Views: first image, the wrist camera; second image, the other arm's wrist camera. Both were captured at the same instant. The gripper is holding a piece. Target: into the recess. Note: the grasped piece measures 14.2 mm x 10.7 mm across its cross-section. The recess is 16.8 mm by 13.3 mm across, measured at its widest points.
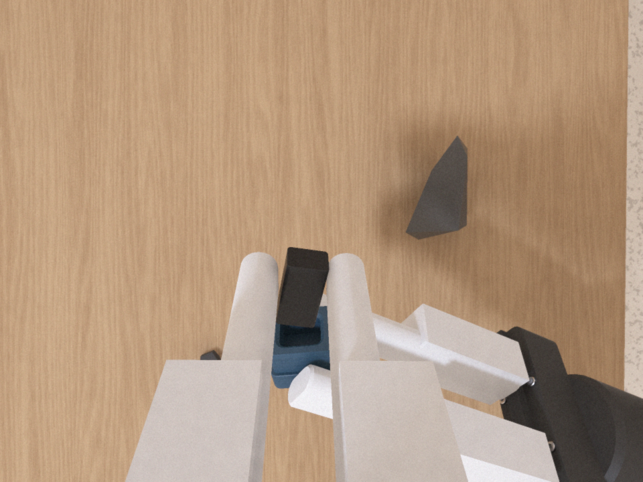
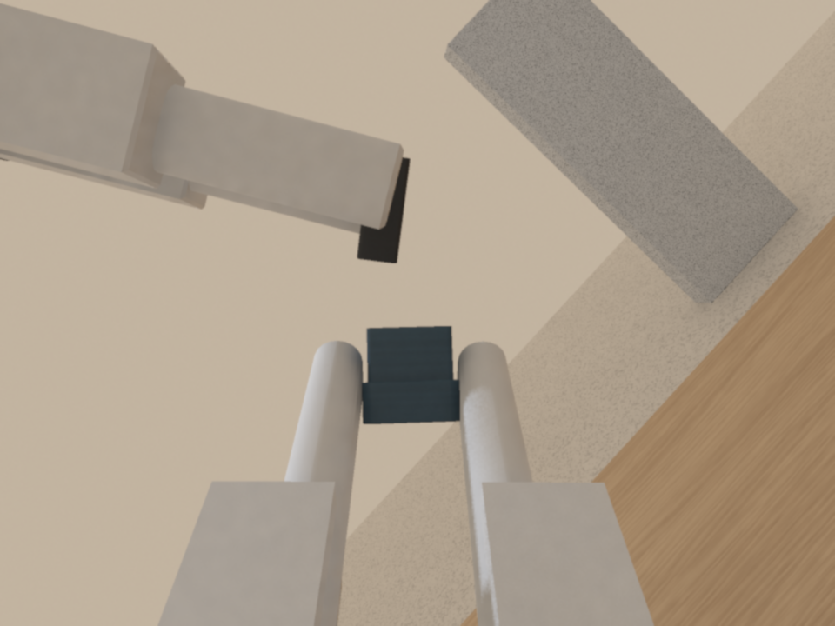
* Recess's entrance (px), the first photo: (299, 329)
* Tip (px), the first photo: (295, 315)
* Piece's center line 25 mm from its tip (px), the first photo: (306, 263)
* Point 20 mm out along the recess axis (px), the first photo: (292, 299)
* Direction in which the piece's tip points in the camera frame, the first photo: [-0.19, 0.79, 0.59]
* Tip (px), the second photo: (377, 258)
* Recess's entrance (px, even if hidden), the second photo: (407, 331)
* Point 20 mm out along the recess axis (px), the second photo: (405, 258)
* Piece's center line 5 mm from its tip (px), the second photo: (379, 240)
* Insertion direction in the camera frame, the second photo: [0.03, 0.99, -0.11]
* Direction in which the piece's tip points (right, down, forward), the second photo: [-0.13, 0.97, 0.18]
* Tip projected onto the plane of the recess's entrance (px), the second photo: (379, 331)
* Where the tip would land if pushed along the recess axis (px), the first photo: (302, 345)
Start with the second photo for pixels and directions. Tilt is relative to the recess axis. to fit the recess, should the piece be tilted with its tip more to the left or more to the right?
right
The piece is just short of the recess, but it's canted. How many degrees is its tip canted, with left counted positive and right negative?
+8.6°
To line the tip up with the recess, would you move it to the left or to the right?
Right
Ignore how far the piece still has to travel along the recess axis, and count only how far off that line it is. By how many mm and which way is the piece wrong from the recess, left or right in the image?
7.7 mm left
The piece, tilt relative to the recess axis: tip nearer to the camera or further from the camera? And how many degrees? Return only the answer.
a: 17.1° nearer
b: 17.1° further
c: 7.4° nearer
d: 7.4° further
b
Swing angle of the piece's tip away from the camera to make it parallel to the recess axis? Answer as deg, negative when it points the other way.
-17.1
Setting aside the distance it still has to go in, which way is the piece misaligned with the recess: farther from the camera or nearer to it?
Nearer
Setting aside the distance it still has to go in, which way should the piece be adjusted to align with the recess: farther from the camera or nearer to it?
Farther
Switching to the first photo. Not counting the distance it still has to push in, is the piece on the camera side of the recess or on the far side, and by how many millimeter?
On the camera side, 7.8 mm.
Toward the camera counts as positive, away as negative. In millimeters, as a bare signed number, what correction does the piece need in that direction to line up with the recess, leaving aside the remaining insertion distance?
-7.8
